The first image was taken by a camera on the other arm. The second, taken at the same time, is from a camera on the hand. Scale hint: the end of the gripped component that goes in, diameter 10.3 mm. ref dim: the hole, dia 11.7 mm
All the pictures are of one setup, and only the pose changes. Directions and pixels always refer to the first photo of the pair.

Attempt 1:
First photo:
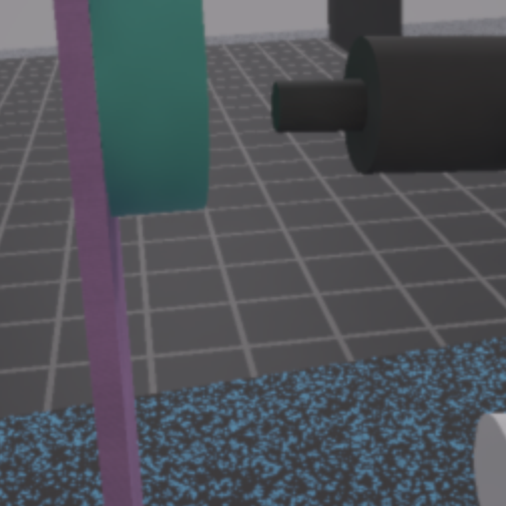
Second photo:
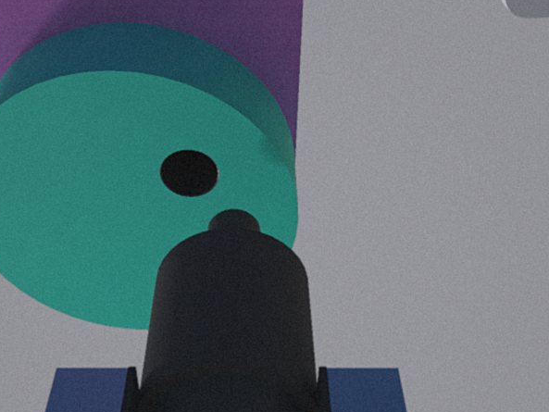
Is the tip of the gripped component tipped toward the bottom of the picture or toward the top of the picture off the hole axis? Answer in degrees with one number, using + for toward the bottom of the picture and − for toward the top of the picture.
-3

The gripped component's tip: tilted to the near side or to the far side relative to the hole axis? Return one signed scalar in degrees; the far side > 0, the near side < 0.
-1

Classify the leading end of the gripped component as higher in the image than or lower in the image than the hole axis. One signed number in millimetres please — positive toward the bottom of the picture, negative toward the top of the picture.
-0.1

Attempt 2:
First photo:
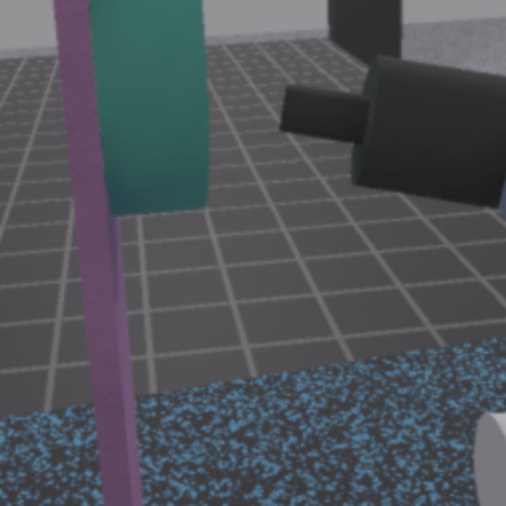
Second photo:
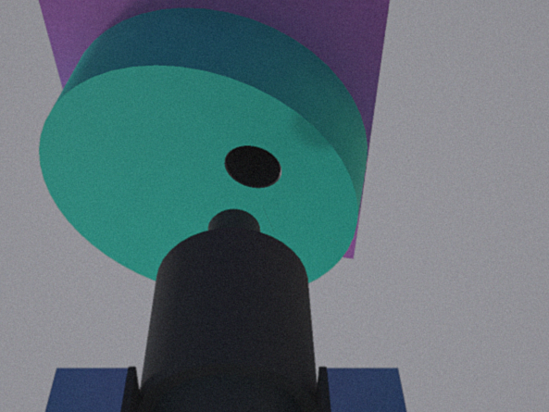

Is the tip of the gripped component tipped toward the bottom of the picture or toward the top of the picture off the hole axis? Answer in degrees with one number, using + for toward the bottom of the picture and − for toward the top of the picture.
-14

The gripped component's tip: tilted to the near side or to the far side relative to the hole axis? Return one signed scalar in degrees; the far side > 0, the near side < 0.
9

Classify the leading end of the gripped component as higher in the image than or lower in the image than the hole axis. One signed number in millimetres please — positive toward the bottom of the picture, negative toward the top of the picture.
0.1

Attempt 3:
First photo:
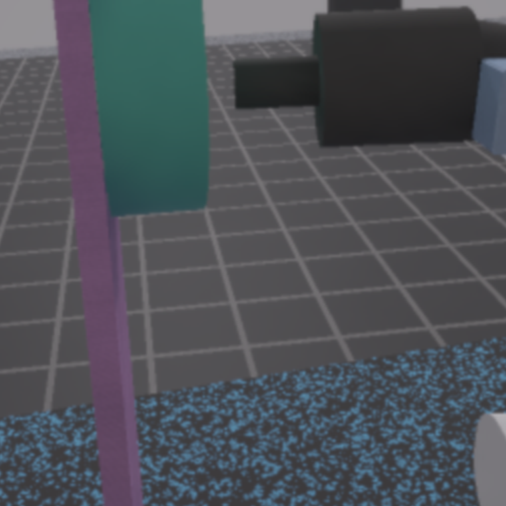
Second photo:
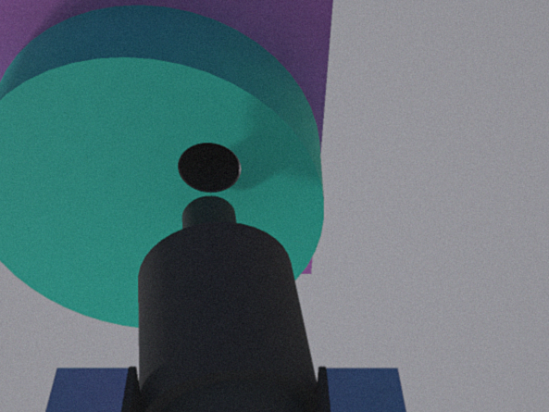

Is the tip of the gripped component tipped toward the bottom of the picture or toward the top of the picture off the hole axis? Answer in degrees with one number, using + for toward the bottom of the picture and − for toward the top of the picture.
-2

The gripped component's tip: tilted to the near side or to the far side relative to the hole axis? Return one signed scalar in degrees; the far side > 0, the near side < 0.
8

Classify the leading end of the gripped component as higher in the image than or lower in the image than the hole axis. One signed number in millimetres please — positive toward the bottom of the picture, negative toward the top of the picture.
-5.2

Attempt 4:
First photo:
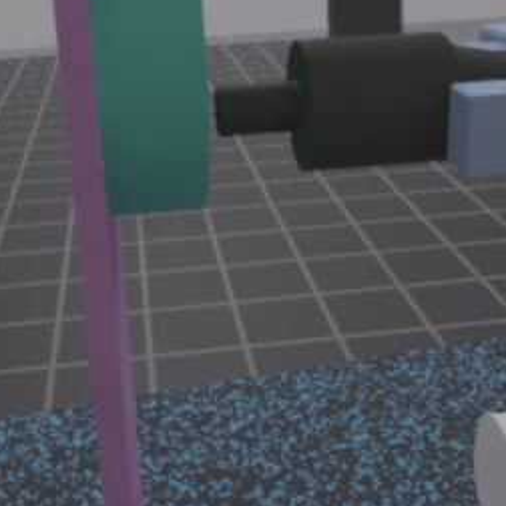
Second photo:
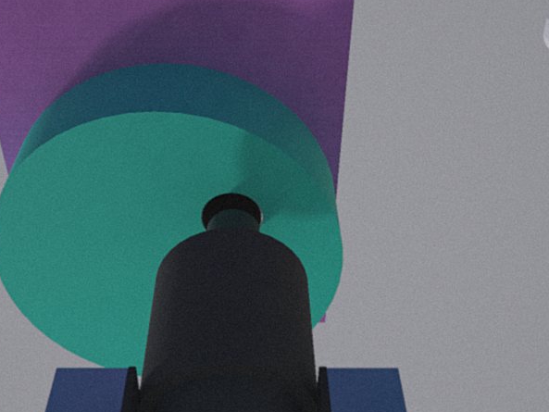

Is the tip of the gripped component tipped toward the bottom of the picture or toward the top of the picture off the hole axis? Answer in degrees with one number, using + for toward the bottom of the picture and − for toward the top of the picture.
0

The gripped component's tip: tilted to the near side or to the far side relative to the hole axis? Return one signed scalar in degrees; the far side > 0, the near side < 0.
0

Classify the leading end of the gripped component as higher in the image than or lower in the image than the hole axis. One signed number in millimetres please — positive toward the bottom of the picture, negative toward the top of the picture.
0.1

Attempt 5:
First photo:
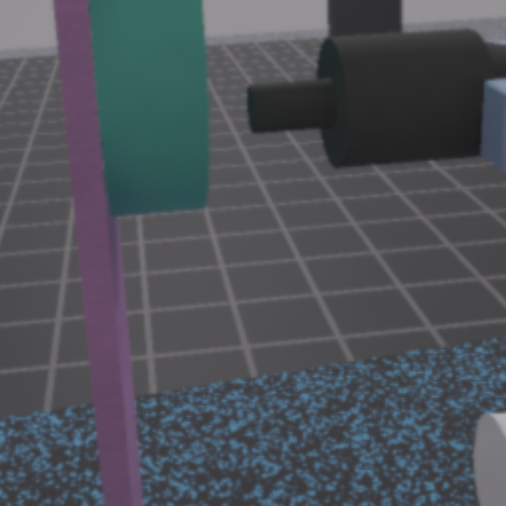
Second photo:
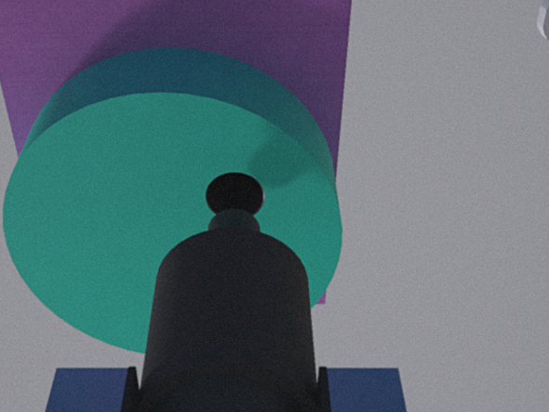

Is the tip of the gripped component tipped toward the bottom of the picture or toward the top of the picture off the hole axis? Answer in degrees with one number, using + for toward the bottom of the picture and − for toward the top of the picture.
0

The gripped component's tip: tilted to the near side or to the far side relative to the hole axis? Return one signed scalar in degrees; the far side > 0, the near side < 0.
0

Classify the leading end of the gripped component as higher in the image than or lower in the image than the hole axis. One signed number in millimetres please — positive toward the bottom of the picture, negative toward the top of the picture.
0.0

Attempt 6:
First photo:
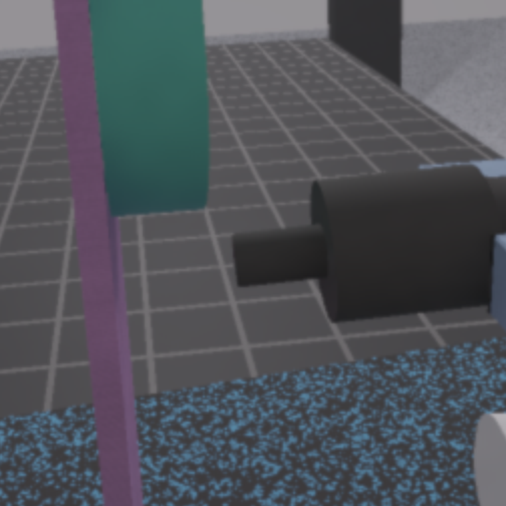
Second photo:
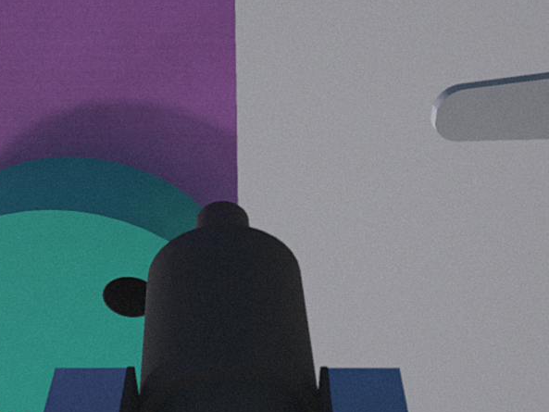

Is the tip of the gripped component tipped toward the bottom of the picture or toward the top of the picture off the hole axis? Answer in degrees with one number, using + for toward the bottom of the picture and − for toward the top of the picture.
2

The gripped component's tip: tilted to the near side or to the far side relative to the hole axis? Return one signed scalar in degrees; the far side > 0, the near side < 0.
4

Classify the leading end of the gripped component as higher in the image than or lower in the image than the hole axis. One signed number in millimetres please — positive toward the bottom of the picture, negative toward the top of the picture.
29.5
